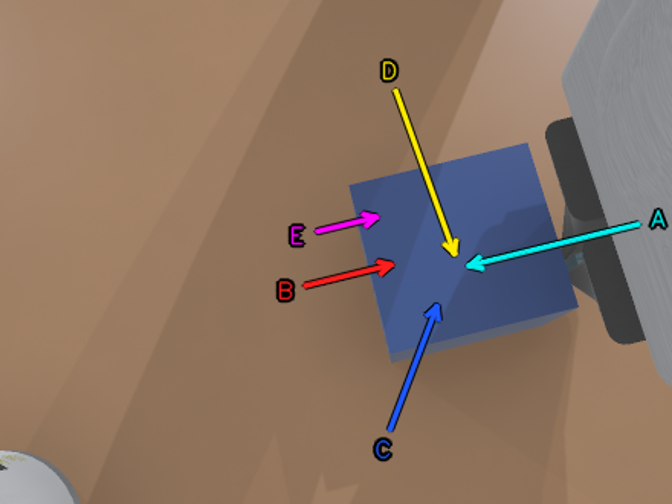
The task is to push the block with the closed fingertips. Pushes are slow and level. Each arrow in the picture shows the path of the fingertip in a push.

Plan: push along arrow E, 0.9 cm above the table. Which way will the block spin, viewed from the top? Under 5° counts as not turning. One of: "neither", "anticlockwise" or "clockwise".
clockwise
